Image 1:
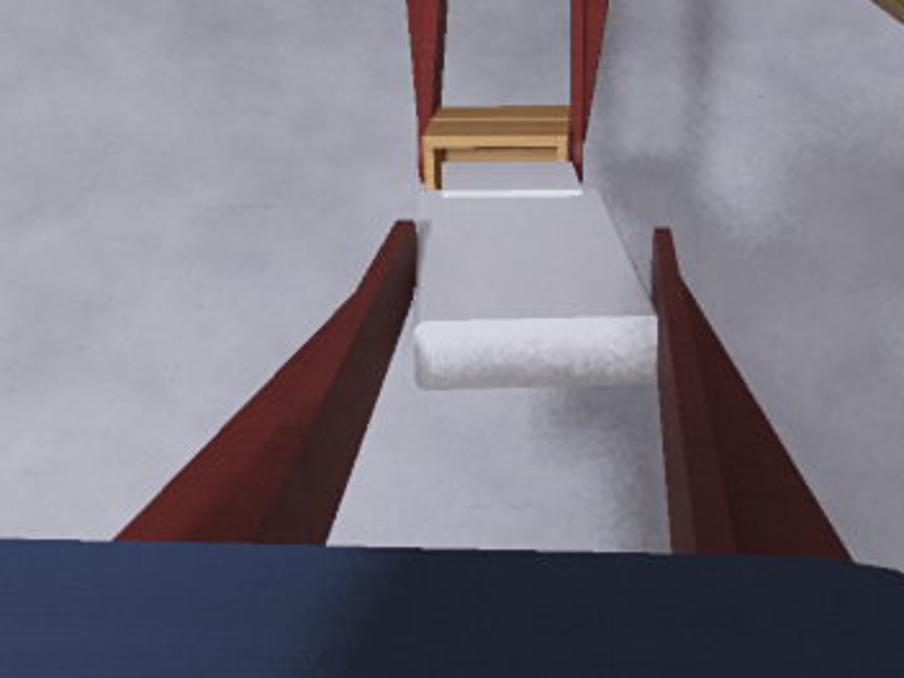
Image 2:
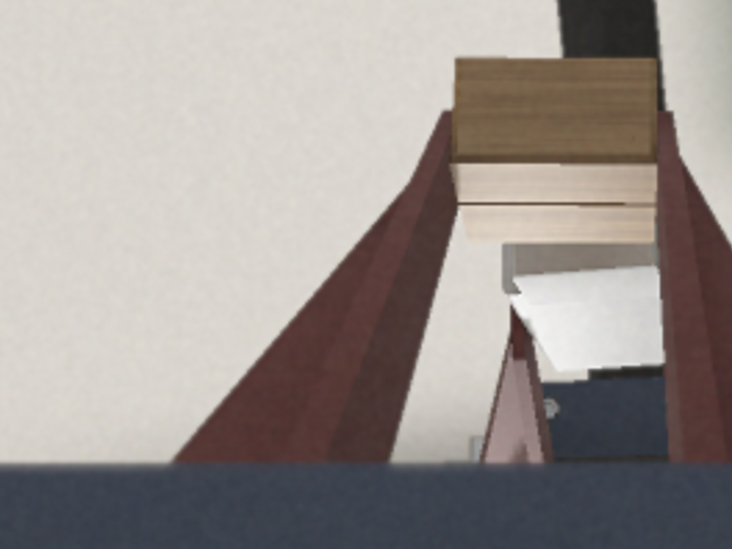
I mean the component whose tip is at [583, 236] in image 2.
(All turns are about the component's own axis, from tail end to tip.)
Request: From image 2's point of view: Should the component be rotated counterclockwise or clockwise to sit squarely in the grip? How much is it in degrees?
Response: 0 deg
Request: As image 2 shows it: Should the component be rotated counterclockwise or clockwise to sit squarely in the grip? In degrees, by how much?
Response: 0 deg
